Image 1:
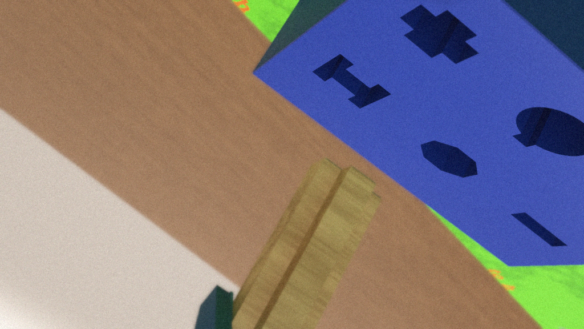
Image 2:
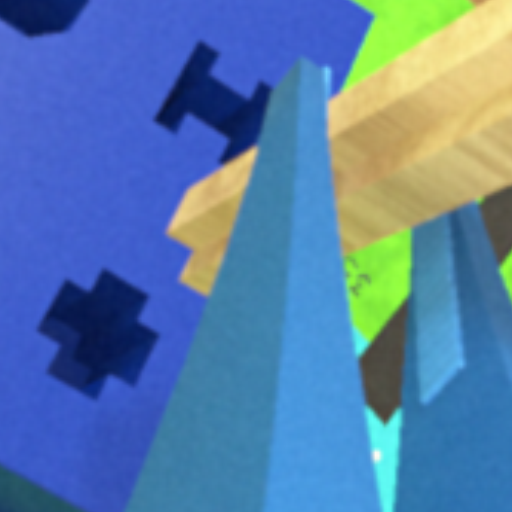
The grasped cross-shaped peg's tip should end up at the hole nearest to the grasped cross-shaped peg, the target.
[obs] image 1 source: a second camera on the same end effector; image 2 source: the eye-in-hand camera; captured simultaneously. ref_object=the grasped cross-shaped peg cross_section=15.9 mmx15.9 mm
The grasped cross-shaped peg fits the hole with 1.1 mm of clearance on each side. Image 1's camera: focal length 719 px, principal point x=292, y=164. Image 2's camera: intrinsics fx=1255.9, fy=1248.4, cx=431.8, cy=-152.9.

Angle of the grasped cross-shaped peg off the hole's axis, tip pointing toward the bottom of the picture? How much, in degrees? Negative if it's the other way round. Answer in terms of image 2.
-1
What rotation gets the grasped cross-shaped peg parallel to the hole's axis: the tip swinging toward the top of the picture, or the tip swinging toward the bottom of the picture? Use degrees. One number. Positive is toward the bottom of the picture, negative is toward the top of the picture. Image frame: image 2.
1
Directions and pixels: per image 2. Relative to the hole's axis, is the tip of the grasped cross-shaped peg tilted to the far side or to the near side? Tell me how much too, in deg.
Far side, 2°
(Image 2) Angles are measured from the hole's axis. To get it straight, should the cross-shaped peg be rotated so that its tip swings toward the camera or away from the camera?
Toward the camera
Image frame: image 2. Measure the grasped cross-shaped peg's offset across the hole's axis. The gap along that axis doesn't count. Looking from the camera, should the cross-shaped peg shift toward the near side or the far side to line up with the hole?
Near side
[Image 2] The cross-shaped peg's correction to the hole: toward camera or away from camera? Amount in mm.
Toward camera, 4.6 mm.
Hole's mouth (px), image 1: x=438, y=35
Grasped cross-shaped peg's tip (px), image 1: x=347, y=180
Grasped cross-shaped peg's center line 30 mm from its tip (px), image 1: x=282, y=298
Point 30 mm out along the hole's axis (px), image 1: x=382, y=137
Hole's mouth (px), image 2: x=99, y=332
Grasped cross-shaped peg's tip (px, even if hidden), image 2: x=224, y=240
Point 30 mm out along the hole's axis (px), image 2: x=174, y=290
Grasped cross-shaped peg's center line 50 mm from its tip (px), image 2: x=409, y=143
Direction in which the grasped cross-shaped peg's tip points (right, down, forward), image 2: [-0.52, 0.44, 0.73]
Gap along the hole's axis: 40.8 mm
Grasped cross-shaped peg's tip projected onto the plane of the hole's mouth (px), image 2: x=117, y=304
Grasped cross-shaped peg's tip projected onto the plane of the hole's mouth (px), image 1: x=425, y=40
